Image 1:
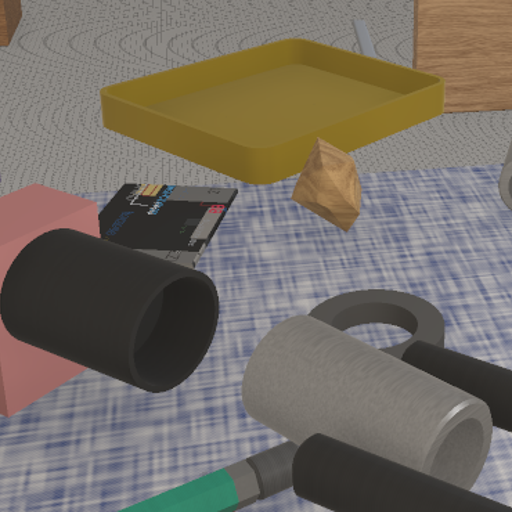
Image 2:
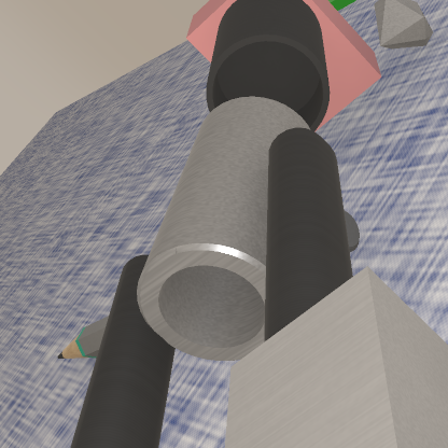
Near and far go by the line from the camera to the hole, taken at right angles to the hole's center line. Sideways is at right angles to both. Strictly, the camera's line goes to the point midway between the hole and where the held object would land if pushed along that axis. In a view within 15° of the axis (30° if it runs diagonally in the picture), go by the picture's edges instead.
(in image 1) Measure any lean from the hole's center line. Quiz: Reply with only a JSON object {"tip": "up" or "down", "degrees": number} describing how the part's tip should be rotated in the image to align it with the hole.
{"tip": "down", "degrees": 6}
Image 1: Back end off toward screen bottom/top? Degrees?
Toward screen bottom, 6°
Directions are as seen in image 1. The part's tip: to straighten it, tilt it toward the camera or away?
Toward, by 7°.
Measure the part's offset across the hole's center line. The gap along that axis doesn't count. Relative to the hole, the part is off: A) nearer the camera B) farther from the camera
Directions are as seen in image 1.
A
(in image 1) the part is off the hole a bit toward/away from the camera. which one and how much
toward, 2.1 mm
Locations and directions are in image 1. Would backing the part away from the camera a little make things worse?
No
